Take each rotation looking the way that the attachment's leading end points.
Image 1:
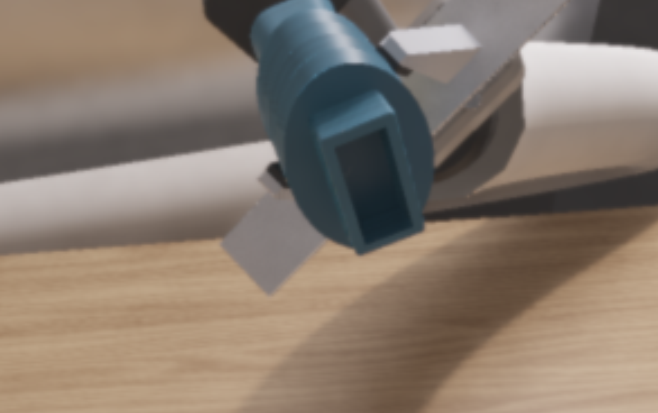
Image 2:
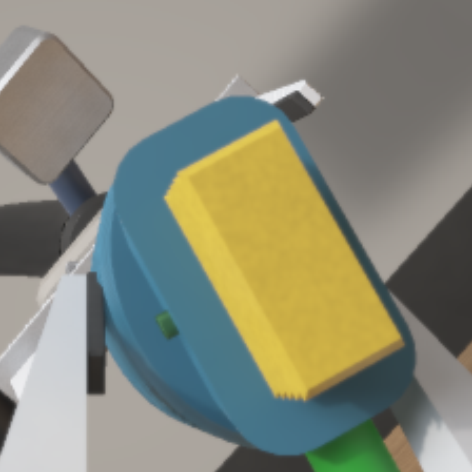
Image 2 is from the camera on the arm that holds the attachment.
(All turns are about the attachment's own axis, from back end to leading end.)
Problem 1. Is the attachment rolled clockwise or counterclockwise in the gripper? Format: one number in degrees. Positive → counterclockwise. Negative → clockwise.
29

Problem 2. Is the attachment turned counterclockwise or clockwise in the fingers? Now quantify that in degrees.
counterclockwise, 29°
